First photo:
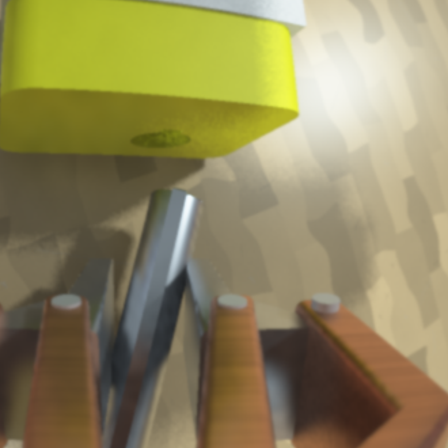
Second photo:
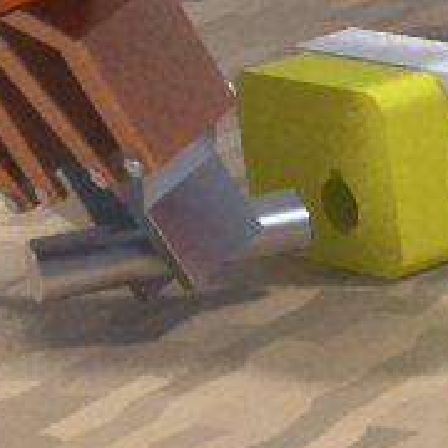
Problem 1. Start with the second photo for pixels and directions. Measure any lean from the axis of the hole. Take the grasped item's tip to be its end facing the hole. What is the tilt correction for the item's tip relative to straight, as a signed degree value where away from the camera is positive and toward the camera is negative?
+15°
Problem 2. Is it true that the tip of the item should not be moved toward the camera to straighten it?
Yes
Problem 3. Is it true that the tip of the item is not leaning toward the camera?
No
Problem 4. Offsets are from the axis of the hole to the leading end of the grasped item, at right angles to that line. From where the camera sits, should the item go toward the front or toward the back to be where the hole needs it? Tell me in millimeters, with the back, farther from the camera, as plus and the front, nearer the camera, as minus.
+3.3 mm
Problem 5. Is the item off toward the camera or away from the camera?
toward the camera
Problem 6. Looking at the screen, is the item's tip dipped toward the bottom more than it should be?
Yes
